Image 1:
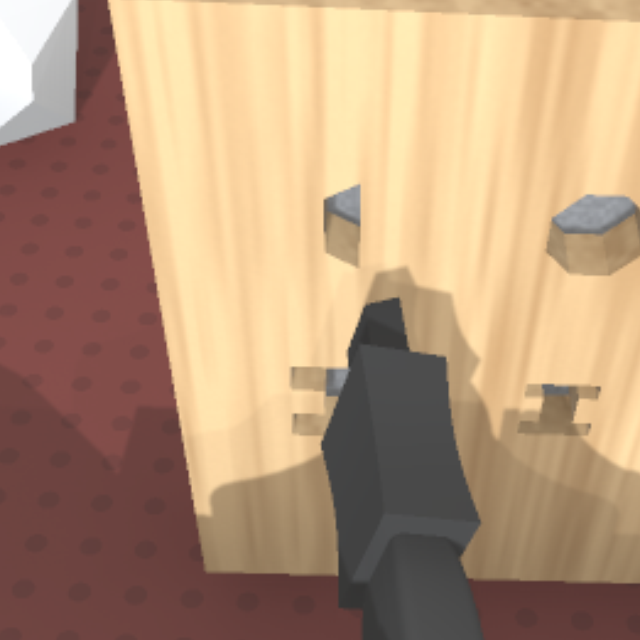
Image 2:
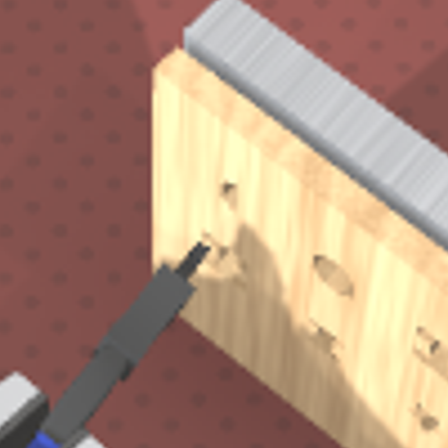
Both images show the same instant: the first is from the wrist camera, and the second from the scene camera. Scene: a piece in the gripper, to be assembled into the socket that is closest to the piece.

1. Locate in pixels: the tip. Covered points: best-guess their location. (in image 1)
(369, 329)
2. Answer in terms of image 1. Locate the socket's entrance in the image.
(342, 227)
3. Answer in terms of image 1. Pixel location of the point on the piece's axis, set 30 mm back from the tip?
(412, 599)
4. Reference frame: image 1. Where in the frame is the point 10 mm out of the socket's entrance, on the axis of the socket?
(338, 297)
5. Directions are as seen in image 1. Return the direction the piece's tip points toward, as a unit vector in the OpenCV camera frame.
[-0.13, -0.80, 0.59]
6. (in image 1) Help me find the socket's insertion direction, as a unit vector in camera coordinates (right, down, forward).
[0.00, -0.81, 0.59]
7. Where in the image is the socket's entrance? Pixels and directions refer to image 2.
(229, 195)
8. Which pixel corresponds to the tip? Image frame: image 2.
(200, 251)
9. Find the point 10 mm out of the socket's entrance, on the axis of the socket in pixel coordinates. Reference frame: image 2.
(193, 230)
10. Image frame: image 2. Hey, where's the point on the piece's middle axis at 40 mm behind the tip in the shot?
(72, 411)
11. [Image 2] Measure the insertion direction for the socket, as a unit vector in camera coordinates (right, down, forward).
[0.67, -0.67, 0.31]
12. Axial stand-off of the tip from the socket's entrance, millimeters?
11.3 mm
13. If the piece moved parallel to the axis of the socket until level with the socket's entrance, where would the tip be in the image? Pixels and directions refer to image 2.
(241, 211)
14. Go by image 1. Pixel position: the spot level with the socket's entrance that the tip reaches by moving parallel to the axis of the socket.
(372, 249)
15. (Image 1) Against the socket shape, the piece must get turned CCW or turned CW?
CCW
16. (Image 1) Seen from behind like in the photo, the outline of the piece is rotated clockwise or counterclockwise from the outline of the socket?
clockwise
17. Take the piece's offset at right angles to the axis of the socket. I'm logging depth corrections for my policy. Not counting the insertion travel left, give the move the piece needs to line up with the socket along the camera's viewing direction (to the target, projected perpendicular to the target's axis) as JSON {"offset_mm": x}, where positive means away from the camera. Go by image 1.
{"offset_mm": -2.5}
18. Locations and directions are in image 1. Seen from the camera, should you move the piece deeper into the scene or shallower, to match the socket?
Shallower
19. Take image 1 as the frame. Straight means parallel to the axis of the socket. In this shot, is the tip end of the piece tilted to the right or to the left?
It's tilted to the left.
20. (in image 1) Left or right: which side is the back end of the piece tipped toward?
Right
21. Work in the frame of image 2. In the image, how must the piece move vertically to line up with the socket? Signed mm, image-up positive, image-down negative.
+3.7 mm
